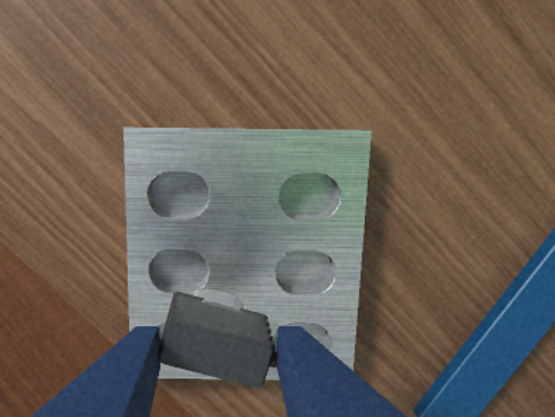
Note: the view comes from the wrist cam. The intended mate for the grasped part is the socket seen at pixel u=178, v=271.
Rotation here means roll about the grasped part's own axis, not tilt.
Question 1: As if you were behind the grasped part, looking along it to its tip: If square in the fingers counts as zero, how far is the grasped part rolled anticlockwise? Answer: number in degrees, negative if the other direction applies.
-15.6
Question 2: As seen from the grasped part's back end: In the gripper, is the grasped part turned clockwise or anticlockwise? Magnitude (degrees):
15.6° clockwise
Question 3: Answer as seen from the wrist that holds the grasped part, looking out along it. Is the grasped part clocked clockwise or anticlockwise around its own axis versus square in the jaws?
Clockwise
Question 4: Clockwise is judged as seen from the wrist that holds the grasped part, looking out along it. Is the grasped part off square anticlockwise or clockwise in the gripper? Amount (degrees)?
15.6° clockwise
